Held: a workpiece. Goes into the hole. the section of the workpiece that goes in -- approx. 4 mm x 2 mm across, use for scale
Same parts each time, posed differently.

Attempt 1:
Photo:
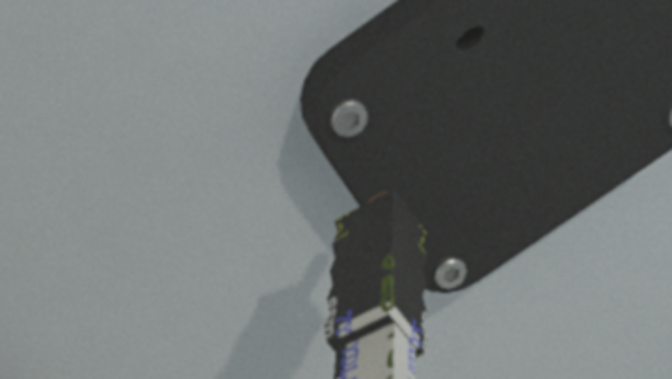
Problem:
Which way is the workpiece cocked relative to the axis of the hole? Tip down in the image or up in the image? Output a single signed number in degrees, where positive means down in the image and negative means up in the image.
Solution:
-7

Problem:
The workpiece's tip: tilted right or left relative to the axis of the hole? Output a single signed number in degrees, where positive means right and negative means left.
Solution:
+19

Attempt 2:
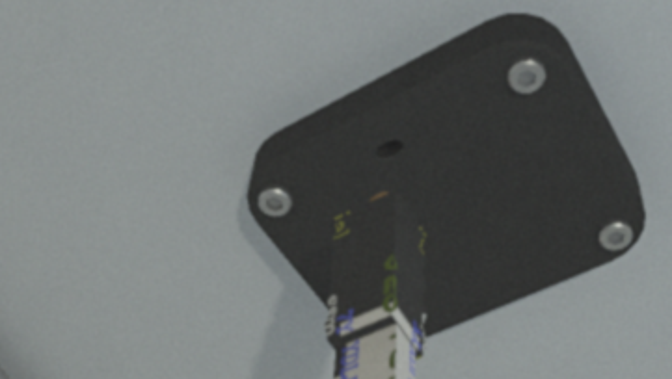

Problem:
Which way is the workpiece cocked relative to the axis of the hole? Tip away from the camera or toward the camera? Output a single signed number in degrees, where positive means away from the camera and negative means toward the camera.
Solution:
+2

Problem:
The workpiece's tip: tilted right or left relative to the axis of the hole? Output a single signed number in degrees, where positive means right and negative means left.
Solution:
-1

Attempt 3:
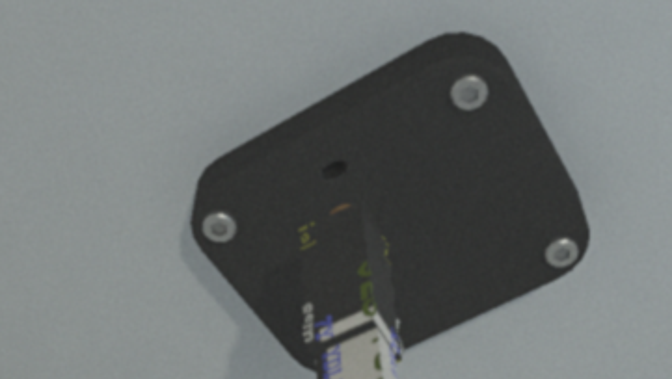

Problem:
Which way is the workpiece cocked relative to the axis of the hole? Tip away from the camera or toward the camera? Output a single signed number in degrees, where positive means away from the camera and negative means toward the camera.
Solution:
0

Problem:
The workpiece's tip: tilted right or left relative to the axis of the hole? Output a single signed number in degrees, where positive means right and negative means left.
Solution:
-3

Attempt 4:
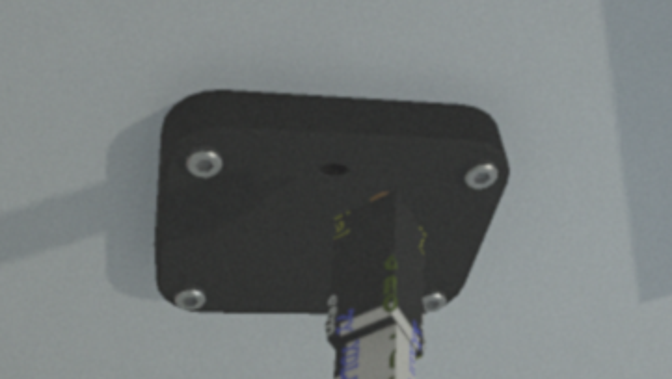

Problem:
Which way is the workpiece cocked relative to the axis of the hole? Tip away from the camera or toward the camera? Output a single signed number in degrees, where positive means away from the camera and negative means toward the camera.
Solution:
+14

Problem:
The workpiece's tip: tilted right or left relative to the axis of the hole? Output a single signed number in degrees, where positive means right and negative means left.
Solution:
+8

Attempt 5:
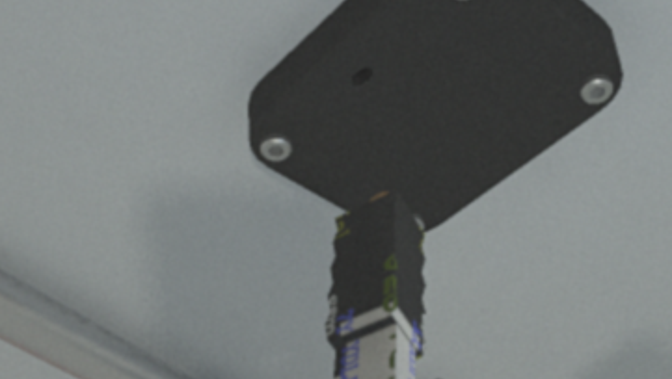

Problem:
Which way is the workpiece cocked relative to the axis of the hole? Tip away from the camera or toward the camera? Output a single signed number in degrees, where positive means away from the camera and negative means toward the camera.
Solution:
+15

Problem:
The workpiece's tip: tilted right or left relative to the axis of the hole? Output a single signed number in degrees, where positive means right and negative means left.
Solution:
+4

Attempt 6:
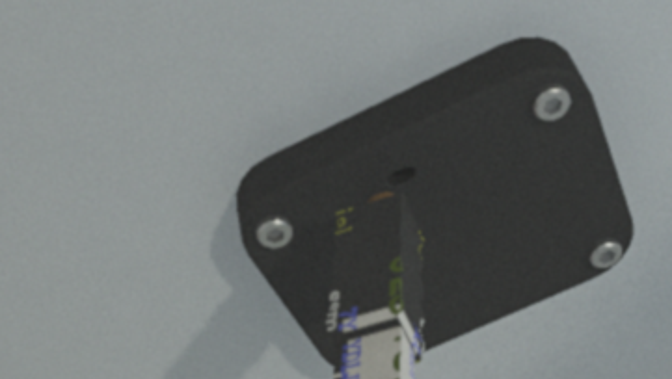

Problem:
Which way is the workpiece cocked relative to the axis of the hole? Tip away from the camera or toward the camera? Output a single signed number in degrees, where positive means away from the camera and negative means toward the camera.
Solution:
+7

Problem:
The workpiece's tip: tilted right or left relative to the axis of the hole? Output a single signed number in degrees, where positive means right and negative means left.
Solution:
+11

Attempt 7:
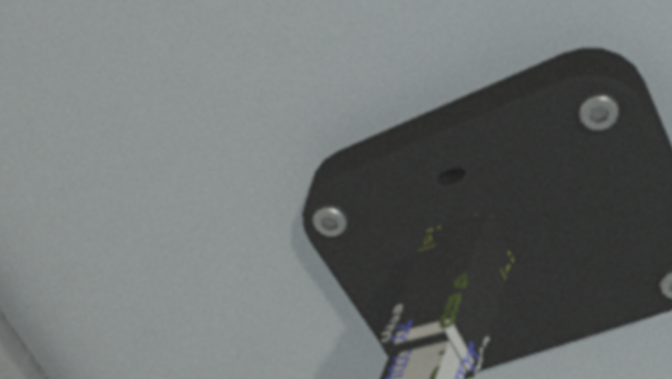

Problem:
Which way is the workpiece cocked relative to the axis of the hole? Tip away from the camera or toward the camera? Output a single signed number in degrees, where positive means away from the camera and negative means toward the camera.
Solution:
0

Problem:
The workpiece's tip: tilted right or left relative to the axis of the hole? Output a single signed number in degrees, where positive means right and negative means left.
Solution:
+8

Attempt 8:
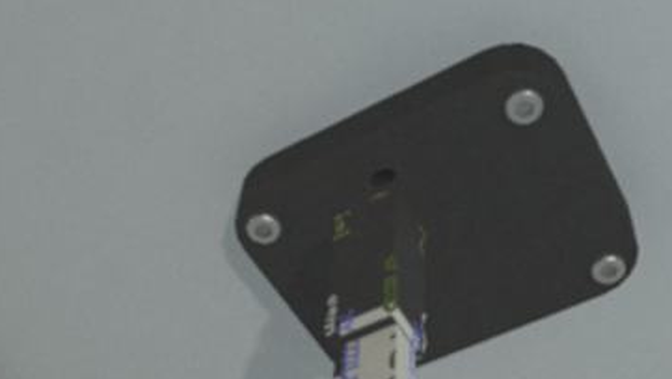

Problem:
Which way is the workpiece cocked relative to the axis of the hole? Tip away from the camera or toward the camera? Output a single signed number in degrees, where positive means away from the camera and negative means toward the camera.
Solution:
0

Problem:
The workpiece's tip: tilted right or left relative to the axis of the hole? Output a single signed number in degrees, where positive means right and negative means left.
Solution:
0
